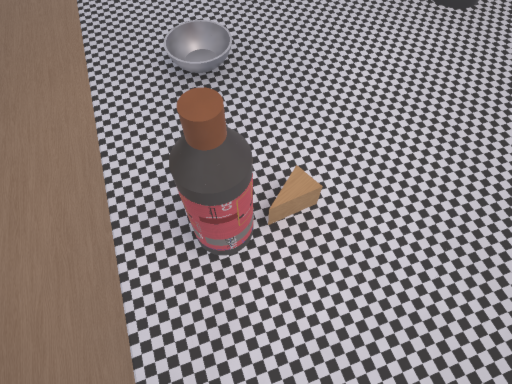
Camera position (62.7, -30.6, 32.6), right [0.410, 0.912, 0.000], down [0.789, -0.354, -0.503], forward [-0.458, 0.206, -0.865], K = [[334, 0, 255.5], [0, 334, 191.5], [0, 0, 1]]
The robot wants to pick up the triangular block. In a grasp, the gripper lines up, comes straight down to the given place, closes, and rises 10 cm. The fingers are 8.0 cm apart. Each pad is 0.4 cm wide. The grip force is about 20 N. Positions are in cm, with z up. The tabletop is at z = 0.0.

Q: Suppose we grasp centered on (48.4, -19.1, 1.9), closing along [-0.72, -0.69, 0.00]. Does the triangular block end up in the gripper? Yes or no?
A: Yes
